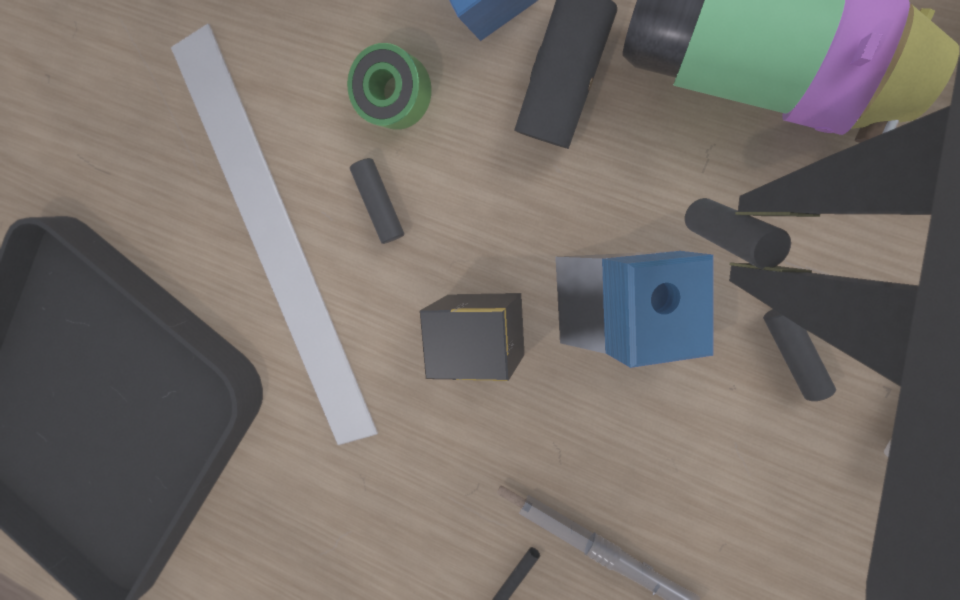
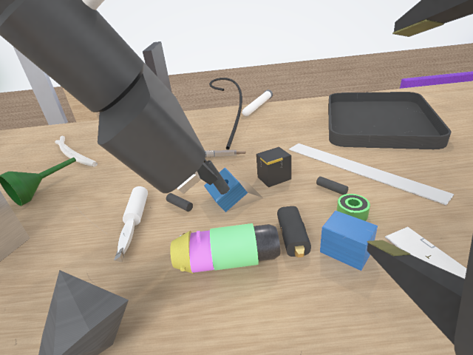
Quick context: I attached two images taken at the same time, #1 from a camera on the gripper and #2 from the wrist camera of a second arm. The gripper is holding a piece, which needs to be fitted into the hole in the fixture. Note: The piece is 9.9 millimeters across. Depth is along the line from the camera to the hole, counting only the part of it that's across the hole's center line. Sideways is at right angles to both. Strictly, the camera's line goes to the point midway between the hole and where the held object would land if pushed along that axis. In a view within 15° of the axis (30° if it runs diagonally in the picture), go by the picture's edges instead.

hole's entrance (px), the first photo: [665, 298]
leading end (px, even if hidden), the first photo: [700, 215]
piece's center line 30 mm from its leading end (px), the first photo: [766, 246]
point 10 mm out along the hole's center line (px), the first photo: [684, 303]
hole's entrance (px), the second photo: [224, 183]
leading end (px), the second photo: [225, 191]
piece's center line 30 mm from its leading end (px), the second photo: [207, 165]
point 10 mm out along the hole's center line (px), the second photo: [218, 177]
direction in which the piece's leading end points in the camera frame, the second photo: [0.51, 0.76, 0.42]
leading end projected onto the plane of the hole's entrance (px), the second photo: [232, 198]
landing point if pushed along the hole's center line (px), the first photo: [675, 215]
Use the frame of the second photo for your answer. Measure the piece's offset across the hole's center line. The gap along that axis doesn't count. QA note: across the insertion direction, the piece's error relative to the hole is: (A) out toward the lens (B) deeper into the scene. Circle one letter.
A
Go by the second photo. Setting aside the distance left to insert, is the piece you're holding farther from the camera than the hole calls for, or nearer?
Nearer
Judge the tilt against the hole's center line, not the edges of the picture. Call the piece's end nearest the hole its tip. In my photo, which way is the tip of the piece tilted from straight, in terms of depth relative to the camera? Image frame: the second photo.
Toward the camera
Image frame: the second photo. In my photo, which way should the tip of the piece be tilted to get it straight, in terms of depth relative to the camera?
Away from the camera
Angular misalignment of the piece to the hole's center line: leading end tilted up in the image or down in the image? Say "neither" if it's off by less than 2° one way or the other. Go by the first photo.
up
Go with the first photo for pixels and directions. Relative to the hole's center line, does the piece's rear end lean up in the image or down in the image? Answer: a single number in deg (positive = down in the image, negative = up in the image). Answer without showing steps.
14
